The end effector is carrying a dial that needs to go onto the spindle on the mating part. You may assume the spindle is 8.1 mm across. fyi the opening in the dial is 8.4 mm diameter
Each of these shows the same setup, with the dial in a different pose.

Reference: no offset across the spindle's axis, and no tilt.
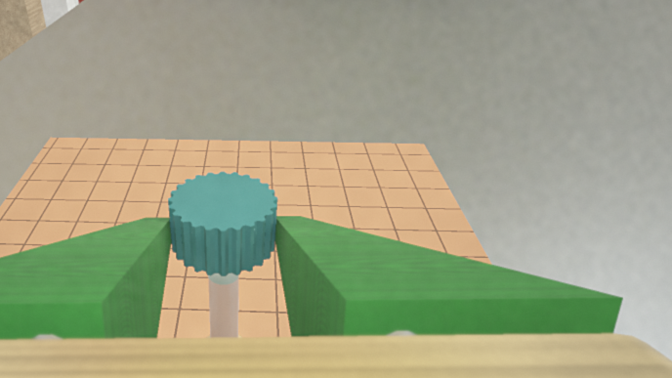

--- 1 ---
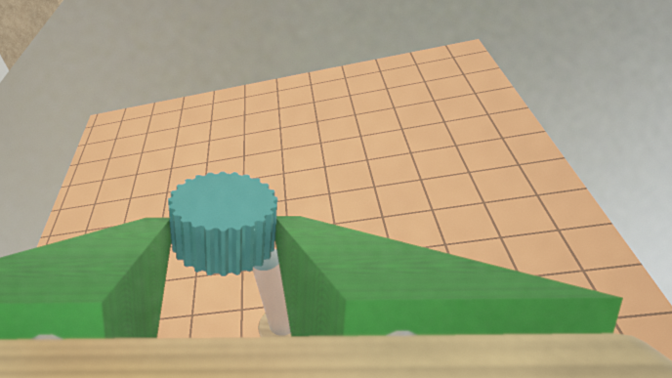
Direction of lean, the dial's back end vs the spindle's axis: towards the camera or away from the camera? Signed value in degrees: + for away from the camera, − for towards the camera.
5
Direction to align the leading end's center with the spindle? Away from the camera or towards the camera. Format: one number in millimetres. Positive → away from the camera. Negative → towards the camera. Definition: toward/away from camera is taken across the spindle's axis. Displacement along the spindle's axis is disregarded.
-1.8
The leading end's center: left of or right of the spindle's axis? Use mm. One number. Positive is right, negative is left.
-9.1

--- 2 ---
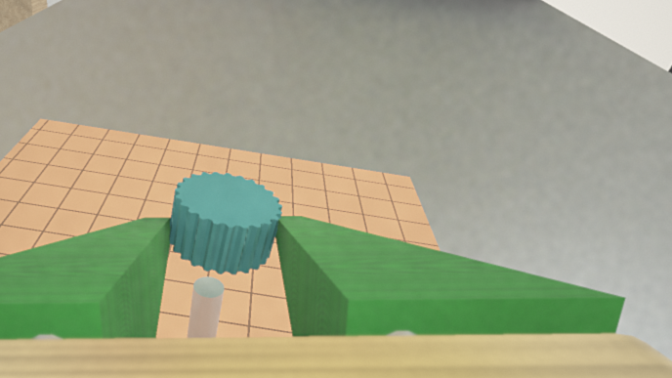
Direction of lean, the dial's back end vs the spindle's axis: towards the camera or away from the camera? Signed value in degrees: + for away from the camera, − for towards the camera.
3
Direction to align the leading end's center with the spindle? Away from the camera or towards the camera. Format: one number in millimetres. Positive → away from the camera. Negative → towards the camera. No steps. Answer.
-2.6
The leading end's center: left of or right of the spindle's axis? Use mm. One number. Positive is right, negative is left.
1.0

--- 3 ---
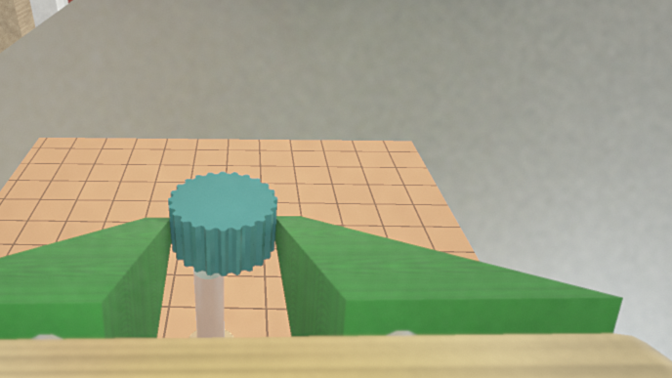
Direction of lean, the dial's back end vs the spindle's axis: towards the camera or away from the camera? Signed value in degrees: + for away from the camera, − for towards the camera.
0
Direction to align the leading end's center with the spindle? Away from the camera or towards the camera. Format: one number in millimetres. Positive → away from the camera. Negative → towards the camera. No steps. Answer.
1.9
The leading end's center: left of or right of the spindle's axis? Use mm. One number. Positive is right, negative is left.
3.9

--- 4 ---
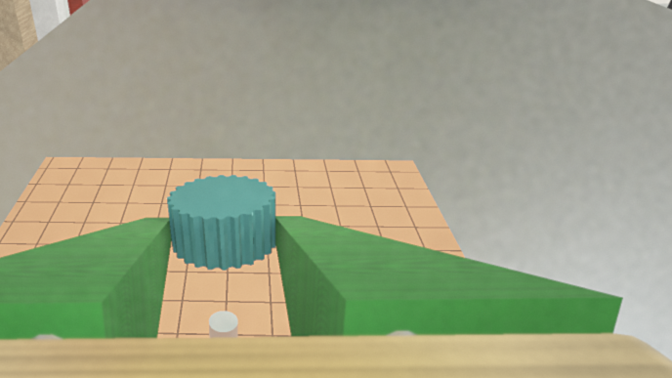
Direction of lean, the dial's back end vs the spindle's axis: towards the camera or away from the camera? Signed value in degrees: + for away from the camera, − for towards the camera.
8
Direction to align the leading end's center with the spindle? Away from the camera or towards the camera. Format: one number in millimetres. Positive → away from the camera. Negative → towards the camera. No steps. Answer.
-1.4
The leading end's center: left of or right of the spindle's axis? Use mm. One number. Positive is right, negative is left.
0.4

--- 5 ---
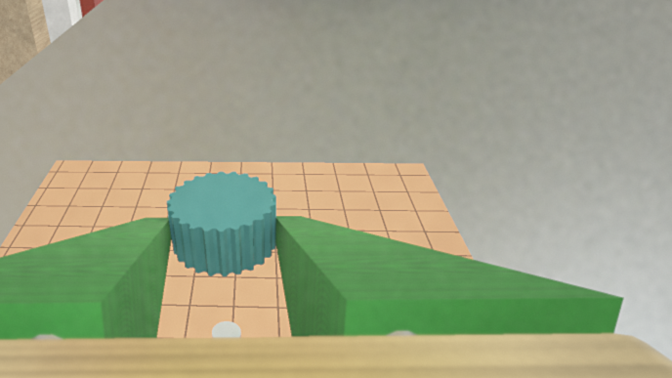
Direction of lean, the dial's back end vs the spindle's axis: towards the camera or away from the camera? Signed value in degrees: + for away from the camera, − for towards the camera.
0
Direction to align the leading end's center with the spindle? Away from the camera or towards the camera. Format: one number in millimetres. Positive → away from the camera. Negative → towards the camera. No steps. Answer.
-3.5

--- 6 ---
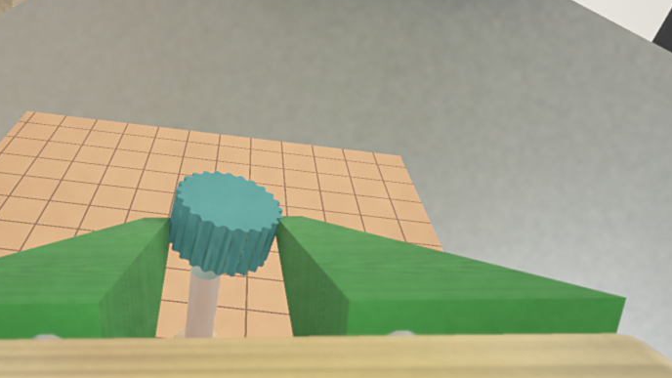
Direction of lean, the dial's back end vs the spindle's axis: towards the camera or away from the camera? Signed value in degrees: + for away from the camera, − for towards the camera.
2
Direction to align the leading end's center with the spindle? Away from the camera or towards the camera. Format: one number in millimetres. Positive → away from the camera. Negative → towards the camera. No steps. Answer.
-0.3
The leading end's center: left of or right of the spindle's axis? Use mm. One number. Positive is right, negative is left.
2.2

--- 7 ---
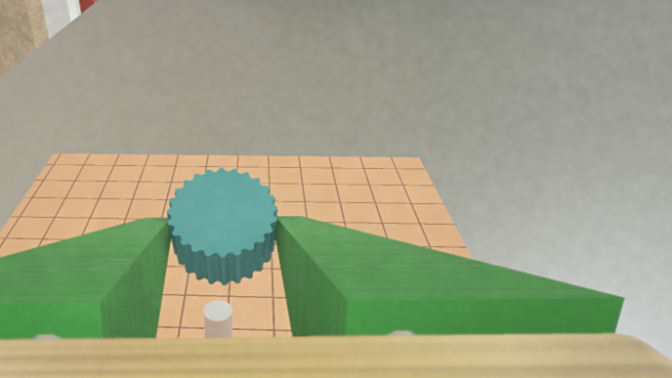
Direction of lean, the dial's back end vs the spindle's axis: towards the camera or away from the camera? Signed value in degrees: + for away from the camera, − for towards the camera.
-19
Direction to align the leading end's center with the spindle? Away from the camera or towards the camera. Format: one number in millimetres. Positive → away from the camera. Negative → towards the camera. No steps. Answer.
-0.7
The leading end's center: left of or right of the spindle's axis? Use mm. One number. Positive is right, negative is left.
2.1
